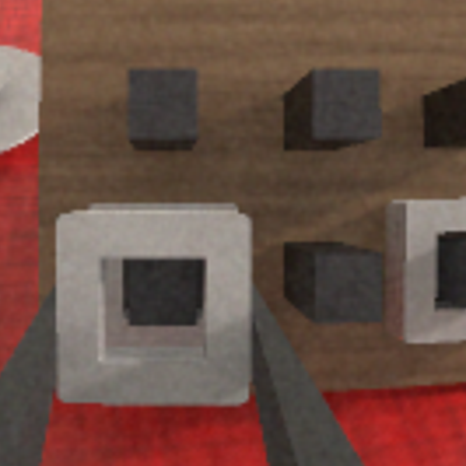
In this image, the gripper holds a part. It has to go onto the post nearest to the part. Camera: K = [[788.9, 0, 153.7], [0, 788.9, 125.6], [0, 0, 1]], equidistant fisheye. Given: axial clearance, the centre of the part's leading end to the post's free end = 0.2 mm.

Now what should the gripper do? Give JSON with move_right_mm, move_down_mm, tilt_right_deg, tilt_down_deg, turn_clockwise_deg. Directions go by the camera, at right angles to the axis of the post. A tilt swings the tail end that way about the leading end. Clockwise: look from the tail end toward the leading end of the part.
{"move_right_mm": 1.5, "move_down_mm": -1.5, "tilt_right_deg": 0, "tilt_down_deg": 0, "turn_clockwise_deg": 0}
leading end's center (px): [154, 299]
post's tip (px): [162, 291]
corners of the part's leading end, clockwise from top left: [67, 211], [242, 212], [241, 383], [68, 382]
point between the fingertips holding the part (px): [154, 302]
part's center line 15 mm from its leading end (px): [153, 310]
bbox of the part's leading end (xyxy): [67, 211, 242, 383]
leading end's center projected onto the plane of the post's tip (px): [154, 299]
